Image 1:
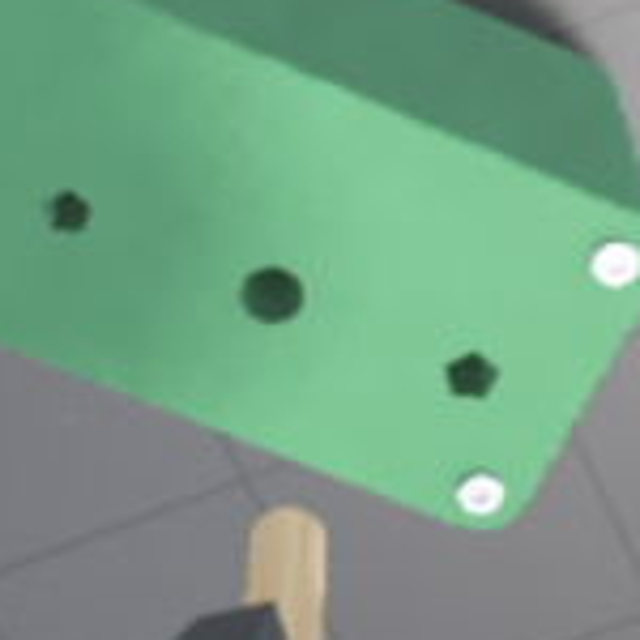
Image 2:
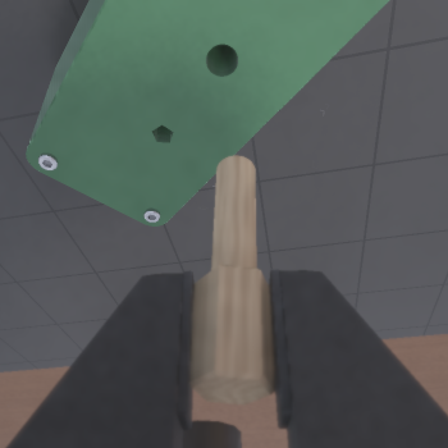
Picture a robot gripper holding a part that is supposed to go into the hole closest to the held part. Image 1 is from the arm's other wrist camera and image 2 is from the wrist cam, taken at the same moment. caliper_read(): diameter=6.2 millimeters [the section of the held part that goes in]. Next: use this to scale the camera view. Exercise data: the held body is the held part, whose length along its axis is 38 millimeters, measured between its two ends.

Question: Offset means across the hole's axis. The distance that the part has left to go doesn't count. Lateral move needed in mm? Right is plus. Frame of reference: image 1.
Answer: -2.7 mm

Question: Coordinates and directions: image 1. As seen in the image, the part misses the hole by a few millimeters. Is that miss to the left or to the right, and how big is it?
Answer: To the right, 2.7 mm

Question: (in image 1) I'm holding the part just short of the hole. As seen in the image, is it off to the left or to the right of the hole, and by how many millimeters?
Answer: To the right, 2.7 mm

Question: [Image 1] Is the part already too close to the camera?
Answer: No

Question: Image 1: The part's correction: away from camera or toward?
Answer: Toward the camera.
